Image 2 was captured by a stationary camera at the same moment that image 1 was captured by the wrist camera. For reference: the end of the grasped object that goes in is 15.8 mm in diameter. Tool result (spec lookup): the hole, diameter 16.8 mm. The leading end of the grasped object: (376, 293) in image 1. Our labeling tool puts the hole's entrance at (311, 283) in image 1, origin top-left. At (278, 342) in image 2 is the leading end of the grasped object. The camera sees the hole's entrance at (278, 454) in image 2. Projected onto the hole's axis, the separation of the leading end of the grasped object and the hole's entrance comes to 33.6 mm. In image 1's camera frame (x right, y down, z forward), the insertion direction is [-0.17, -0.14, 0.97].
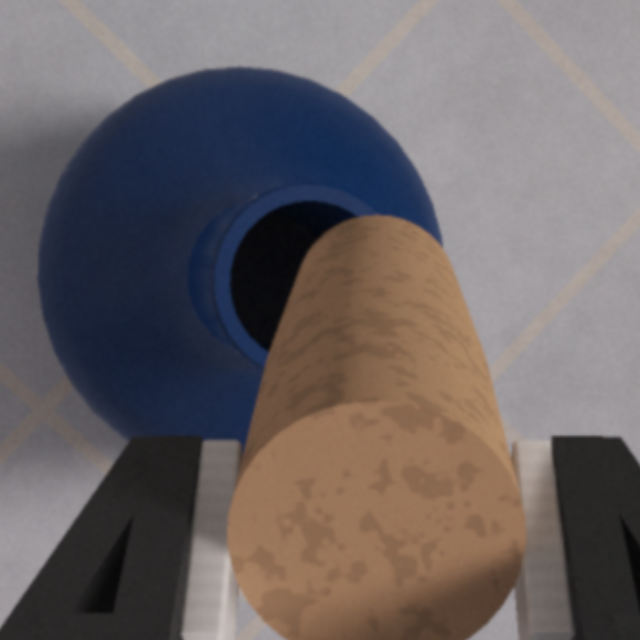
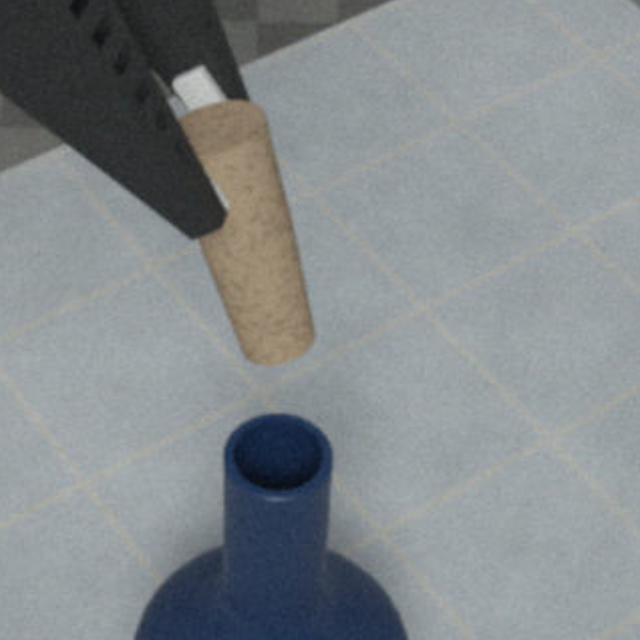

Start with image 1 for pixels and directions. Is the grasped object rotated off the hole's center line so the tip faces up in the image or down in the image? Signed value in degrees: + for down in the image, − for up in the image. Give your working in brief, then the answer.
Tip at (376, 293)
30 mm back along its center line: (376, 440)
If it were straight, that would be at (459, 303)
The difference has a component of 138.1 px down in the image
At about 15.77 px/mm, that's 138.1 / 15.77 = 8.8 mm
Its back end leans asin(8.8 / 30) = 17° that way, so its tip points up in the image
So: -17

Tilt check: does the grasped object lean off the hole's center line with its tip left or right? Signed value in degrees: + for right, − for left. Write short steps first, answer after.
Tip at (376, 293)
30 mm back along its center line: (376, 440)
If it were straight, that would be at (459, 303)
The difference has a component of 76.6 px left
At about 15.46 px/mm, that's 76.6 / 15.46 = 5.0 mm
Its back end leans asin(5.0 / 30) = 10° that way, so its tip points right
So: 10

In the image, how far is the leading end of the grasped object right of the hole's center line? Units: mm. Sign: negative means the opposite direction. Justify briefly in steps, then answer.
Tip at (376, 293), hole at (311, 283)
Gap along the axis ≈ 33.6 mm
Pushed straight in, it lands at (320, 287)
Its miss has a component of 9.2 px right
Scale that way ≈ 9.63 px/mm
Offset = 9.2 / 9.63 = 1.0 mm
So: 1.0

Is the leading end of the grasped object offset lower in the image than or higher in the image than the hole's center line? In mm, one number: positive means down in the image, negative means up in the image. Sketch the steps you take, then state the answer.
Tip at (376, 293), hole at (311, 283)
Gap along the axis ≈ 33.6 mm
Pushed straight in, it lands at (320, 287)
Its miss has a component of 4.0 px down in the image
Scale that way ≈ 9.8 px/mm
Offset = 4.0 / 9.8 = 0.4 mm
So: 0.4
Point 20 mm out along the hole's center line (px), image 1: (340, 286)
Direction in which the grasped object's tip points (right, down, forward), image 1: [0.00, -0.43, 0.90]
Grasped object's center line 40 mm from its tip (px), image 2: (220, 148)
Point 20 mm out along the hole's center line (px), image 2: (280, 387)
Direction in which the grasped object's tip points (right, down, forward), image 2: [0.25, 0.78, 0.58]
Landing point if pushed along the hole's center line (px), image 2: (275, 458)

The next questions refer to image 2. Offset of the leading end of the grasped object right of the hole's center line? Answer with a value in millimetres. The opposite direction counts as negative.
-0.6

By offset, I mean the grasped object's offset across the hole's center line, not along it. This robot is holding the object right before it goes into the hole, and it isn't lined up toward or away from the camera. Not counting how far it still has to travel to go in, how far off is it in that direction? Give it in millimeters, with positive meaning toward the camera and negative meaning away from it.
+0.9 mm

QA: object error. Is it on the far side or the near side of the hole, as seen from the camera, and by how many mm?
Near side, 0.9 mm
